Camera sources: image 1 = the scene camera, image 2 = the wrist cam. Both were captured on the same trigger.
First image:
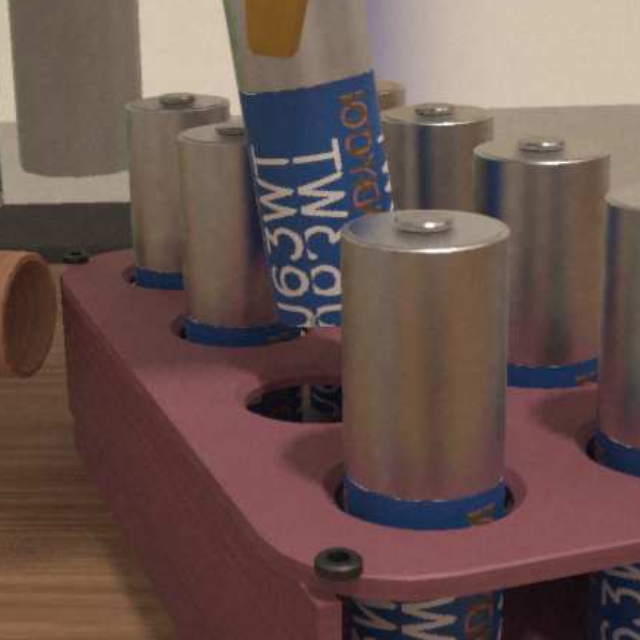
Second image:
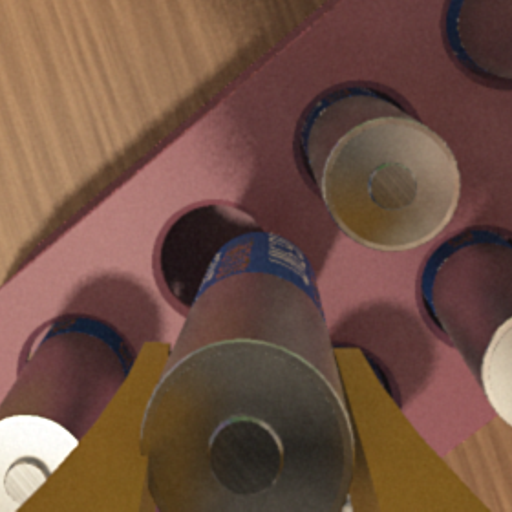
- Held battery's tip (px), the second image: [260, 287]
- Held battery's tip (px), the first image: [341, 307]
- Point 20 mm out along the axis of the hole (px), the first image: [316, 269]
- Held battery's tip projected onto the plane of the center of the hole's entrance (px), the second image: [260, 268]
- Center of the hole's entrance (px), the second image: [215, 263]
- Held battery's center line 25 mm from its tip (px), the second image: [257, 324]
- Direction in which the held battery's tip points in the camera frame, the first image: [0.18, 0.95, 0.25]
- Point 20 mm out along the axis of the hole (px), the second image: [210, 299]
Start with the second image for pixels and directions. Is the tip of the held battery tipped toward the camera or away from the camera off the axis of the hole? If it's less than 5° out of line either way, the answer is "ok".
Away
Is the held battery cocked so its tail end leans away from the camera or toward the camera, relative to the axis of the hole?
Toward
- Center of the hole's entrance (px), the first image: [318, 392]
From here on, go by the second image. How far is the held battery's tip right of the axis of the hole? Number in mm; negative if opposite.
9.1
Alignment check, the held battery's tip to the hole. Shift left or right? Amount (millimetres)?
9.1 mm left
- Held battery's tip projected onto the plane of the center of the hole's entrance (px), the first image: [342, 373]
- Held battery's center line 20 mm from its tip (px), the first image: [322, 187]
